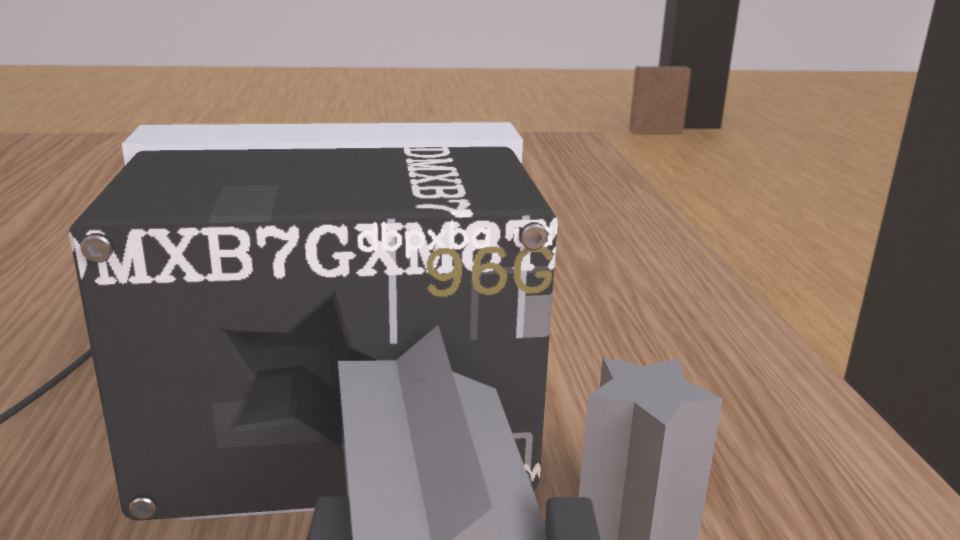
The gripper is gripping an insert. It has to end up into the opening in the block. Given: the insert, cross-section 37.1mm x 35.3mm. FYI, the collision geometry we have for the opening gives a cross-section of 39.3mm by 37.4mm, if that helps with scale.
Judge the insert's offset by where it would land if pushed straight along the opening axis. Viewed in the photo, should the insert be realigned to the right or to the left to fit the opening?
Left

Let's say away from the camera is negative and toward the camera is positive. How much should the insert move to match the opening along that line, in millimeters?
+3.8 mm

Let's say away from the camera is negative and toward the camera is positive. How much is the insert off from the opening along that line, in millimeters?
-3.8 mm

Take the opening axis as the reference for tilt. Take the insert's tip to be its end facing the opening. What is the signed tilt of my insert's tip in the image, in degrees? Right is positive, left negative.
-4°

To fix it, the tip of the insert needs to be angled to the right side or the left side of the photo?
It needs to be angled to the right side.

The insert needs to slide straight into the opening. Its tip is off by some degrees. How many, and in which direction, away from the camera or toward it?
4 degrees, toward the camera.

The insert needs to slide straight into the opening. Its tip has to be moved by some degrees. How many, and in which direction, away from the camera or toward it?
4 degrees, away from the camera.
